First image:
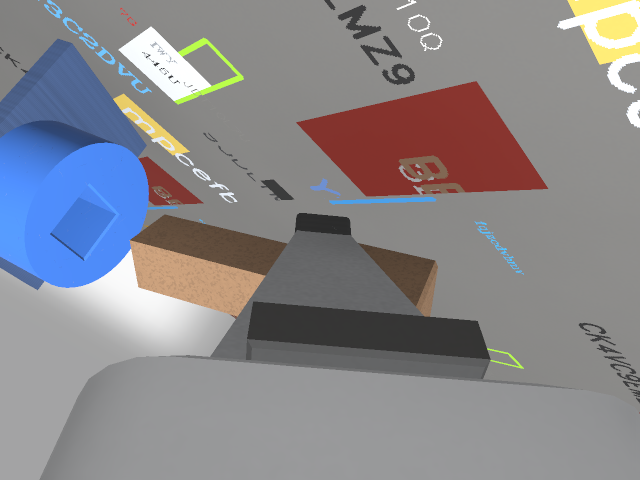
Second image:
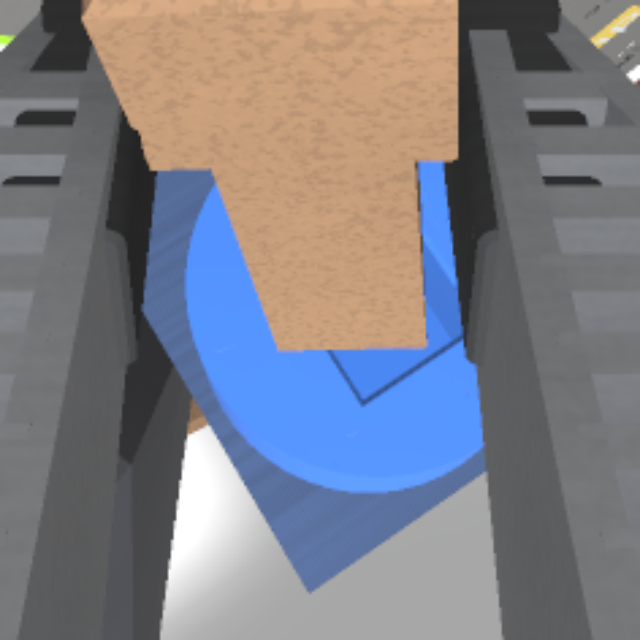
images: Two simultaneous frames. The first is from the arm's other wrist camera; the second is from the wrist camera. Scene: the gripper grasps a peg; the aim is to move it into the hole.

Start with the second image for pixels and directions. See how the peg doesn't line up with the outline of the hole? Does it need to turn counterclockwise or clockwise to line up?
counterclockwise
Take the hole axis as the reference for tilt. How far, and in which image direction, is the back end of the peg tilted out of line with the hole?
6° to the left
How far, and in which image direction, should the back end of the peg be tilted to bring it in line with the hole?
6° to the right
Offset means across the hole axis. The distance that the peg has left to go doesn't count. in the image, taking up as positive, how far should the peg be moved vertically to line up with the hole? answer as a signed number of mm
+4 mm
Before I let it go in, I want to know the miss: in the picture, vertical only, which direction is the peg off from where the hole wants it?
Down
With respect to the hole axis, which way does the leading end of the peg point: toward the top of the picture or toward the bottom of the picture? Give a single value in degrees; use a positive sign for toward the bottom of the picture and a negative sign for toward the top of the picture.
+7
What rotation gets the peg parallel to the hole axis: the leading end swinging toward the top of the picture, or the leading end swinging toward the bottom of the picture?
up
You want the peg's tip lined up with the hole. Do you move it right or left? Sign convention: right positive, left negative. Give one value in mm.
+5
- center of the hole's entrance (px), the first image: [87, 223]
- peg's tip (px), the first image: [151, 250]
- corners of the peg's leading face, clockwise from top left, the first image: [129, 240], [164, 214], [171, 259], [138, 287]
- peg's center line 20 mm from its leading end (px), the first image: [212, 266]
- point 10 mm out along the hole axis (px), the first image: [110, 234]
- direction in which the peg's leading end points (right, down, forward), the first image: [-0.92, -0.21, 0.32]
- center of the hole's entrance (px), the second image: [383, 300]
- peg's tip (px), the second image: [351, 277]
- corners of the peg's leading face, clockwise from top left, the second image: [279, 211], [421, 207], [427, 347], [278, 351]
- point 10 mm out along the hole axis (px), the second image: [387, 283]
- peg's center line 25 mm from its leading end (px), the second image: [334, 187]
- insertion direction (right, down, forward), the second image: [0.00, 0.40, 0.92]
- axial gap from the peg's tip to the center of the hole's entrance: 31 mm
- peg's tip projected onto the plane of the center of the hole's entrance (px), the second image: [342, 329]
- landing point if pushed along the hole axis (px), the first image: [75, 214]
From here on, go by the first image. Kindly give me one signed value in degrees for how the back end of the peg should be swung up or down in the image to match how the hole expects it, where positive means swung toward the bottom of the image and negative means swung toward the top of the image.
+9°
